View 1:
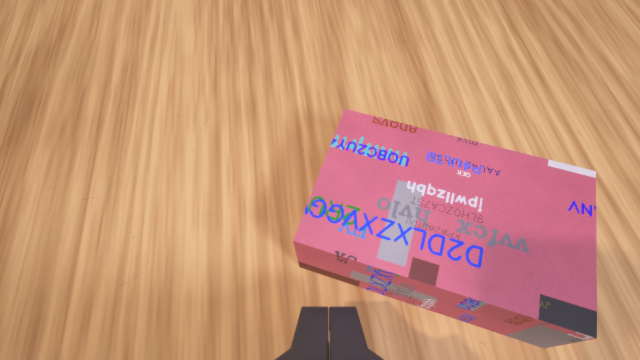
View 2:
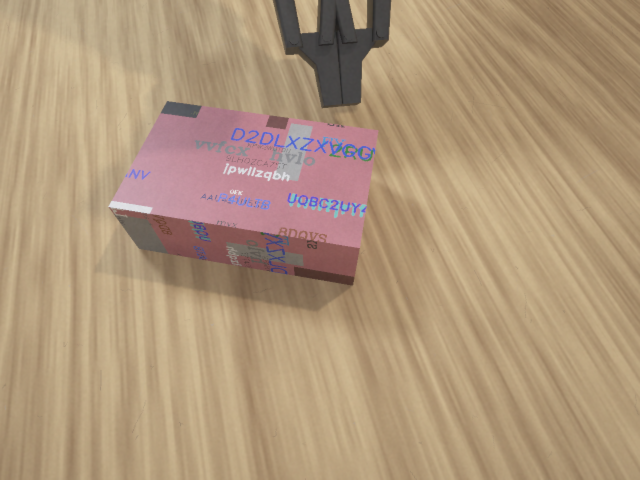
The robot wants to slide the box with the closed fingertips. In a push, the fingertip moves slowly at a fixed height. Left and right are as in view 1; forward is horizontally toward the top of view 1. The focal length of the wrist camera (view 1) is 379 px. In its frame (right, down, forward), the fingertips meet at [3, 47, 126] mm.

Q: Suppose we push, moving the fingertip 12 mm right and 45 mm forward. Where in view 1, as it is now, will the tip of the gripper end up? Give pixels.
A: [357, 199]

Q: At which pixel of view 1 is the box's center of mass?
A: [438, 222]

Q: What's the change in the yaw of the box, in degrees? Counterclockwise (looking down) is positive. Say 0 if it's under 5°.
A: -25
